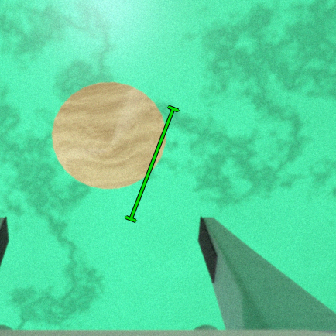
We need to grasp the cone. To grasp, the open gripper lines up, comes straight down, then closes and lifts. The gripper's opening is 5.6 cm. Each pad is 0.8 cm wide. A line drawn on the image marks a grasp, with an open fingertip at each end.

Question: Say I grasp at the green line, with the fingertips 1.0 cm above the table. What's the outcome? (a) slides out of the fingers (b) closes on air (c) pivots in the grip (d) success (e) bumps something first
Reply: b
